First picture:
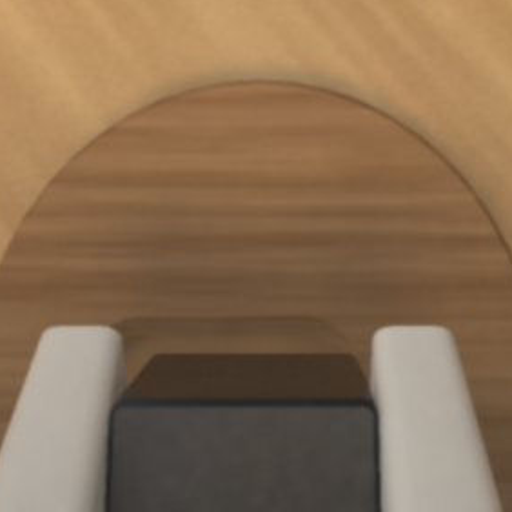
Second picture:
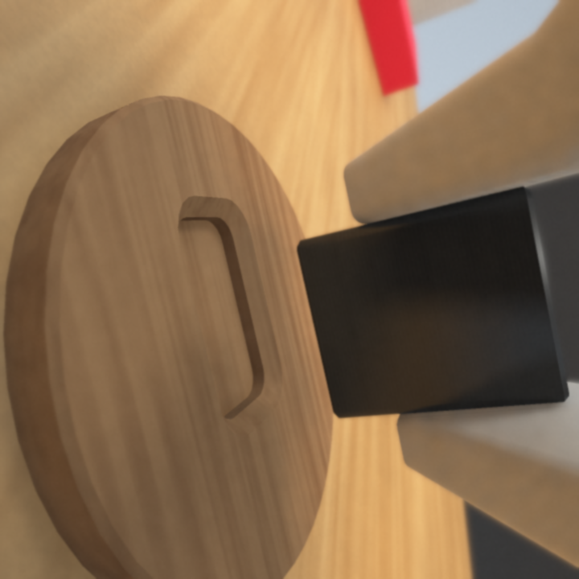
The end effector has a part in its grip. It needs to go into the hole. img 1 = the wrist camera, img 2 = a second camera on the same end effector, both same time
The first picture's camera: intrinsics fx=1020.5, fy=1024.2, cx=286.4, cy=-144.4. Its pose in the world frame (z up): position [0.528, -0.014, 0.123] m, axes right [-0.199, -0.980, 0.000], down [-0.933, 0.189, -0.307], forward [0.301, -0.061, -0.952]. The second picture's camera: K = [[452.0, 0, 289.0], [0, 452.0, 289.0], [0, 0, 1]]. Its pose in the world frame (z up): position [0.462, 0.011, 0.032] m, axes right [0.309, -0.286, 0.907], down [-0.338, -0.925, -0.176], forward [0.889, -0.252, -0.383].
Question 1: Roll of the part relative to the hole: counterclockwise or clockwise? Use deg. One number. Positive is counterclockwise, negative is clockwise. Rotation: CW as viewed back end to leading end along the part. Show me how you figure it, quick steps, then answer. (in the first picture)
Across its leading end, its midline runs from (151, 405) to (355, 405)
Matched to the hole, that would run from (151, 405) to (355, 405)
So it's rolled about 0°
So: 0
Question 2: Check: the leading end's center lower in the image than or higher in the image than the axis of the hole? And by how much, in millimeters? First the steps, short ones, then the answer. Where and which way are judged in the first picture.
Leading end at (253, 405), hole at (221, 405)
Gap along the axis ≈ 10.0 mm
Pushed straight in, it lands at (256, 385)
Its miss has a component of 19.2 px up in the image
Scale that way ≈ 10.75 px/mm
Offset = 19.2 / 10.75 = 1.8 mm
So: higher, 1.8 mm
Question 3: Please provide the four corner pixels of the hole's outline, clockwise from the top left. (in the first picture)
(109, 337), (336, 337), (338, 475), (102, 475)
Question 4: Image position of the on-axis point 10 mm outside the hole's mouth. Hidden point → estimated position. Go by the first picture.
(215, 426)
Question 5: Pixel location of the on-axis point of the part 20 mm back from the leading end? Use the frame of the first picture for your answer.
(244, 458)
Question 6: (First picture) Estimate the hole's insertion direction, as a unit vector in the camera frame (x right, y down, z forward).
[0.00, 0.31, 0.95]
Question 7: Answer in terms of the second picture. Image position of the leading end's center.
(325, 324)
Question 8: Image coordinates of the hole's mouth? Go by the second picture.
(237, 310)
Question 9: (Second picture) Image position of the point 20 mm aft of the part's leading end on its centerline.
(512, 294)
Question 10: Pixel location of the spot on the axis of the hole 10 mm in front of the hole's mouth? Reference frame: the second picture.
(314, 296)
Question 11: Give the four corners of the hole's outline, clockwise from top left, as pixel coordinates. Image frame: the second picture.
(184, 213), (239, 213), (279, 387), (235, 427)
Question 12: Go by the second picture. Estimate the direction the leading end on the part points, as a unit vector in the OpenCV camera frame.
[-0.91, 0.18, 0.38]
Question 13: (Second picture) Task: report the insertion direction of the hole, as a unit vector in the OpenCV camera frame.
[-0.91, 0.18, 0.38]
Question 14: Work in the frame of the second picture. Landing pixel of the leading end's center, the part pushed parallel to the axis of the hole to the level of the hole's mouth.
(250, 335)
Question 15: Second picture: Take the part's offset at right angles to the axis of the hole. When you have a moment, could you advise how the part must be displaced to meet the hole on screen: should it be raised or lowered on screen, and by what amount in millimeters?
Raised, 3.3 mm
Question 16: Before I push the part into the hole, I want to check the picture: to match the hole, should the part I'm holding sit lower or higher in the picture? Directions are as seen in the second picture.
higher
